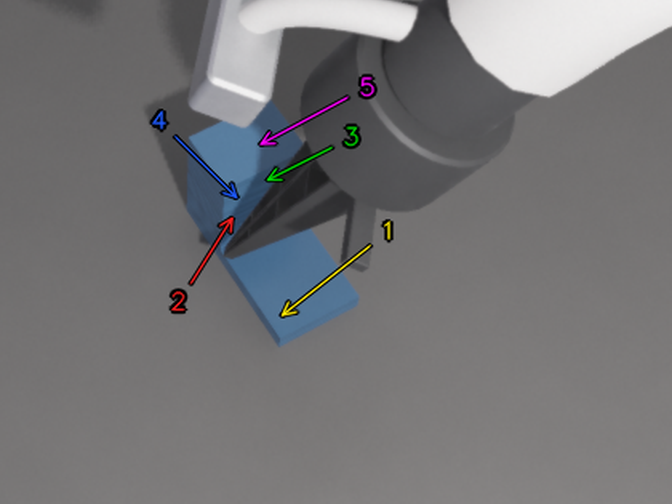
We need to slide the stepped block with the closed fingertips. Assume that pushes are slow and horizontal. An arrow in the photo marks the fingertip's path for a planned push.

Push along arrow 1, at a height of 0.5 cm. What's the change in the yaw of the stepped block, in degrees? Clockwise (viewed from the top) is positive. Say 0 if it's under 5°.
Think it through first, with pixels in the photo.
The push goes from (370, 245) to (282, 314).
In the photo, it goes mostly left.
The center of mass is at (253, 199). Projected to the push's height, it's at (250, 223).
The push's line passes below the center of mass.
Pushing left, below the center of mass, turns it clockwise.
Answer: 33
